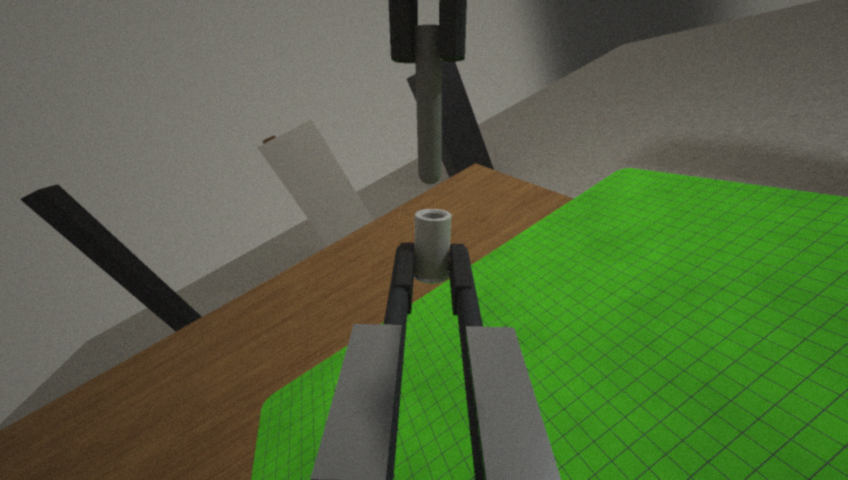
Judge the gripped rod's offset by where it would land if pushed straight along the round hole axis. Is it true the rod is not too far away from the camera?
No
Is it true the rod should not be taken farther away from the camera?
Yes
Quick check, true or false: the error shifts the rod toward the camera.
False
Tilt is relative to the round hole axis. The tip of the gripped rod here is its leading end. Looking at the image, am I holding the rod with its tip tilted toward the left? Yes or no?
No
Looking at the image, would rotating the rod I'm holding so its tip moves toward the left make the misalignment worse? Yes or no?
No
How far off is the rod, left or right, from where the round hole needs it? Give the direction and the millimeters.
2 mm left
